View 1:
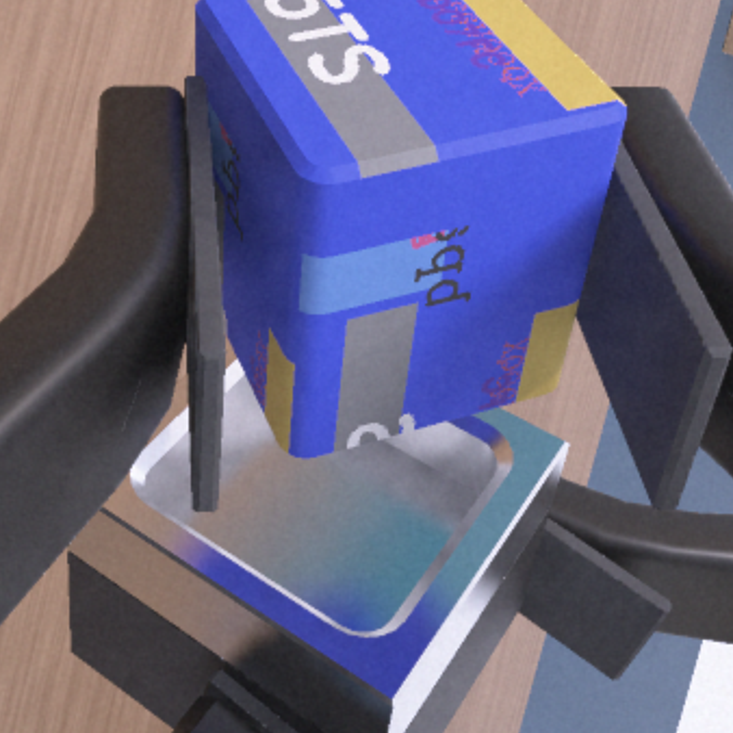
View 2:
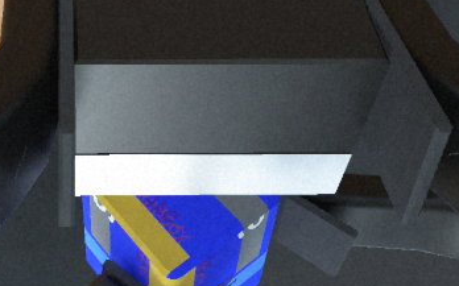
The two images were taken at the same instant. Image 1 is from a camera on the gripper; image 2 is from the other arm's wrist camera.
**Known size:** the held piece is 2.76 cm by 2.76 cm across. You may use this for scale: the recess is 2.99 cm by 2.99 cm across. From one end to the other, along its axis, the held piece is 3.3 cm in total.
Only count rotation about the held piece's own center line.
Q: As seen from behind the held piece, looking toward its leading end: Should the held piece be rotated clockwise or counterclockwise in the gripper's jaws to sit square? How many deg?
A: 17° clockwise

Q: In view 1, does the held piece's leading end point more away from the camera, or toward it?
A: away

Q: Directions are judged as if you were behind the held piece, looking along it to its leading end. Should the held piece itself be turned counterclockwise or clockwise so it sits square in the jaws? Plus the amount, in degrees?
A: 17° clockwise

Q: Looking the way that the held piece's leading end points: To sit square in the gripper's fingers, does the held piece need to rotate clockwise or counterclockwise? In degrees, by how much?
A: 17° clockwise

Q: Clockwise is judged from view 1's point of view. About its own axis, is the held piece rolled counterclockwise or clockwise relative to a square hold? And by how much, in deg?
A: 17° counterclockwise
